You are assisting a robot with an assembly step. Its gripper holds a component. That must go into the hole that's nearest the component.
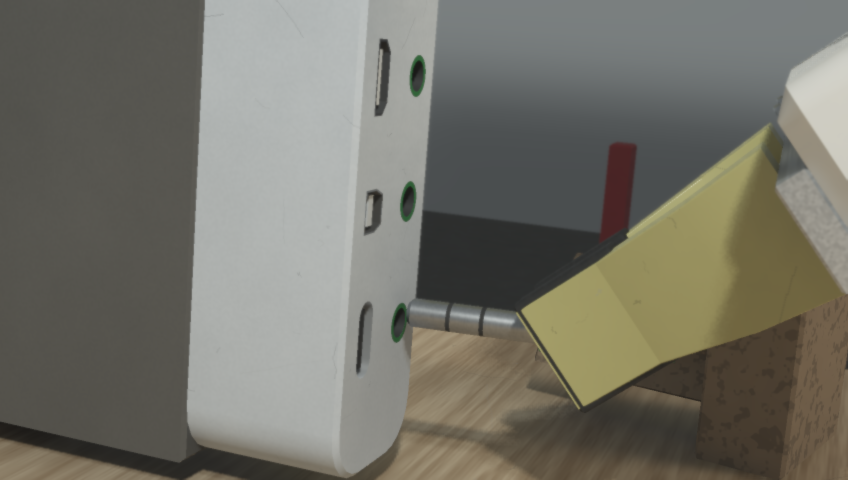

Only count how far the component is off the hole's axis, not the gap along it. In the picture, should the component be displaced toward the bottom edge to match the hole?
Yes
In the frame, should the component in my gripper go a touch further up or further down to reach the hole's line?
down
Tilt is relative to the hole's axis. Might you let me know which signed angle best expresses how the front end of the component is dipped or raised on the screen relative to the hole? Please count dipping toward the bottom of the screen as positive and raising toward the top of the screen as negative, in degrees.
+2°
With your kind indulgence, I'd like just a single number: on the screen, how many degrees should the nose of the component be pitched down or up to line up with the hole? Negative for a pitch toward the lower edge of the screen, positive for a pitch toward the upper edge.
+2°
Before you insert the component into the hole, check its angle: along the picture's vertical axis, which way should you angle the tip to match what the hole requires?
Up
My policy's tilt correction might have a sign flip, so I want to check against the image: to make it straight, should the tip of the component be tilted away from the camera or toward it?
The tip should be tilted away from the camera.
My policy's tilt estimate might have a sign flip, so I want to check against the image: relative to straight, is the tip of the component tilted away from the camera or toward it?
The tip is tilted toward the camera.
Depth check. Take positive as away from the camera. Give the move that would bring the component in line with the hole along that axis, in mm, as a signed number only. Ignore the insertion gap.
+2
